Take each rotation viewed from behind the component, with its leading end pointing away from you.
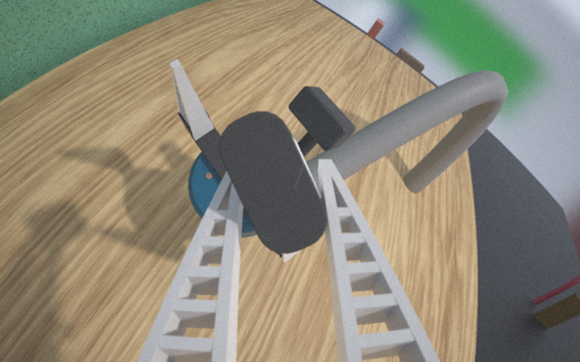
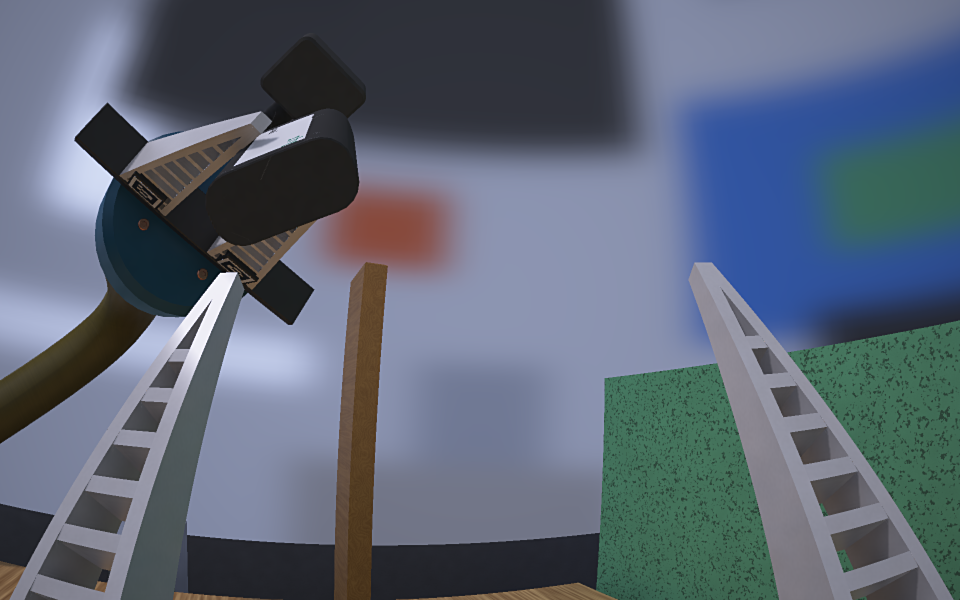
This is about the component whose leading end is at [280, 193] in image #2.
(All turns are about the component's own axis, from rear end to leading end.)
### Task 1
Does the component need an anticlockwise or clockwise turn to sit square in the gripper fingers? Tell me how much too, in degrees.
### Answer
Clockwise, 24°
